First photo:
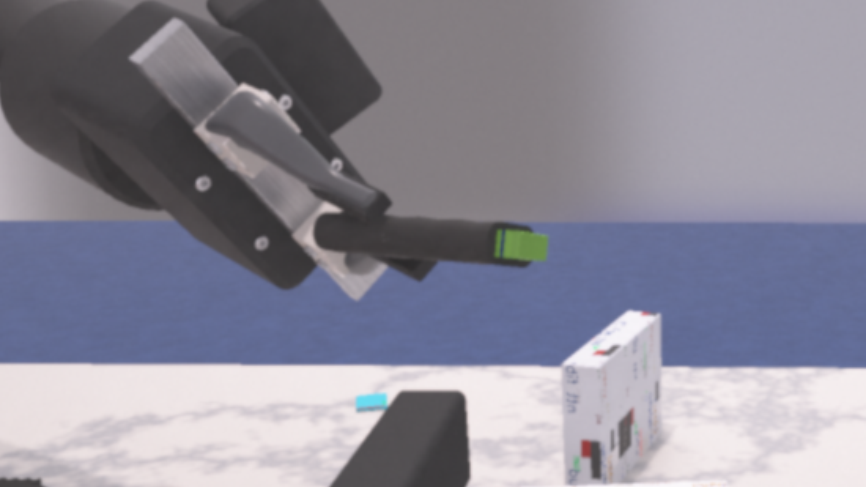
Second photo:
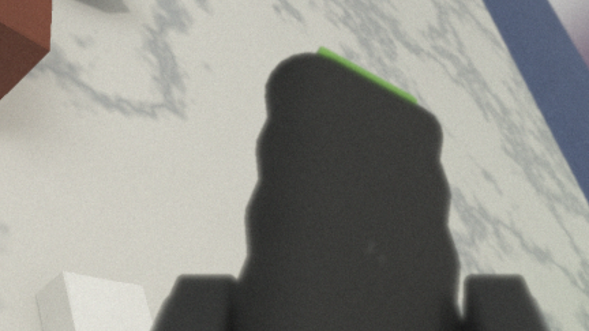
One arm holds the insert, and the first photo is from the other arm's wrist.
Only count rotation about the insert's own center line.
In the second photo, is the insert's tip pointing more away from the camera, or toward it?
away
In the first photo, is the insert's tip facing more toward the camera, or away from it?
toward
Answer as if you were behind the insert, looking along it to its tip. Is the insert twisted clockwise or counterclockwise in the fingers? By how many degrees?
clockwise, 32°
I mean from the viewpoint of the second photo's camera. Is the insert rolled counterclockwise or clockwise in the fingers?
clockwise
